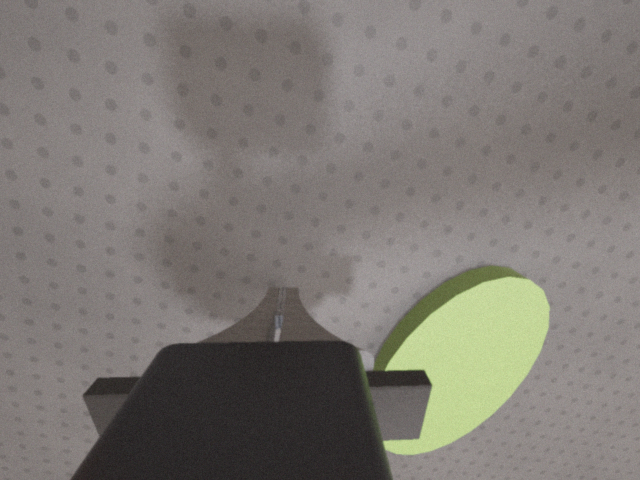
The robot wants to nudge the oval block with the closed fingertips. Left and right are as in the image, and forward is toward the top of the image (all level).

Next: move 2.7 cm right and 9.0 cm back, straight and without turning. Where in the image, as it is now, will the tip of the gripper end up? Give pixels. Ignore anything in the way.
(335, 418)

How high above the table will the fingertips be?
0.7 cm

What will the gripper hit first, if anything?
Nothing

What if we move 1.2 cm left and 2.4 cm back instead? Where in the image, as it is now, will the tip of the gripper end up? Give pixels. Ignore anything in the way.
(262, 333)

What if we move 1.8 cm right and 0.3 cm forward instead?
(320, 286)

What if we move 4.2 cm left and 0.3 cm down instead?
(196, 292)

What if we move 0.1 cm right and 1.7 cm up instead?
(282, 315)
